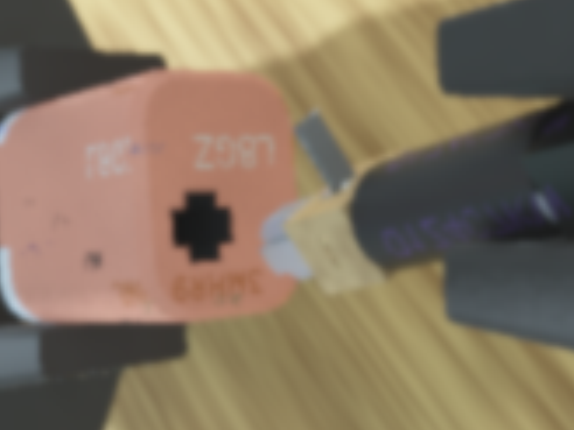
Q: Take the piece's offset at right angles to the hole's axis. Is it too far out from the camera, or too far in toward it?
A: Too far out from the camera, 0.9 mm.
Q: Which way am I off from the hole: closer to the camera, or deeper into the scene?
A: Deeper into the scene.
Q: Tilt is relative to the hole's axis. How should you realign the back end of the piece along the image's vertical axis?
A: Tilt it down
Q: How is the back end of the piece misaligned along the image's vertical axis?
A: Tilted up
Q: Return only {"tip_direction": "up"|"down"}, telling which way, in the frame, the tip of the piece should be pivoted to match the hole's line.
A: {"tip_direction": "up"}
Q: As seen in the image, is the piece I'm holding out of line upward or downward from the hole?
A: downward
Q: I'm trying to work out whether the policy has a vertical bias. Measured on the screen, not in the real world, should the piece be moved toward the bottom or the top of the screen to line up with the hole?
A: Top
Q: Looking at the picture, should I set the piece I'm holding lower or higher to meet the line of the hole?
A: higher
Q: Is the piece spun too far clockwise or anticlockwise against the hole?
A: anticlockwise
